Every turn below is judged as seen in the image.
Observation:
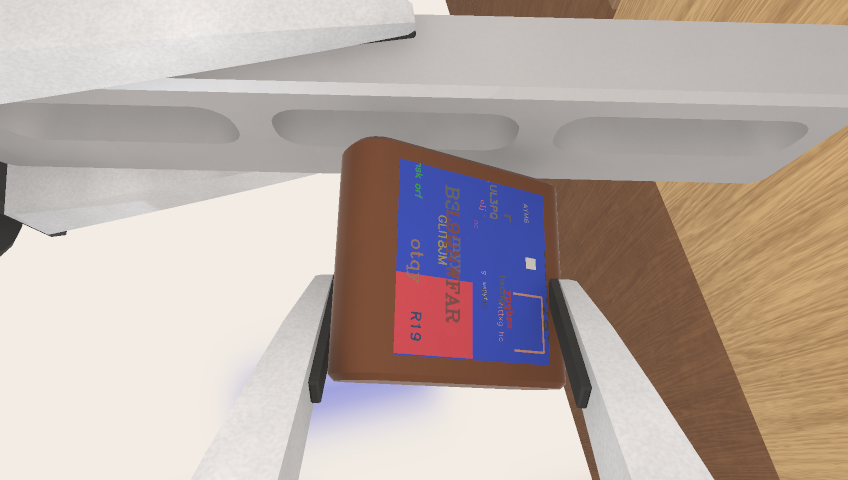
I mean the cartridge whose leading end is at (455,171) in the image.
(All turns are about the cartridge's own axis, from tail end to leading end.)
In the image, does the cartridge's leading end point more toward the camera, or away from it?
Away
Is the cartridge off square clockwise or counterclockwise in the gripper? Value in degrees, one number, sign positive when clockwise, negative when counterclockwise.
30
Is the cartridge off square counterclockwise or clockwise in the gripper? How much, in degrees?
Clockwise, 30 degrees
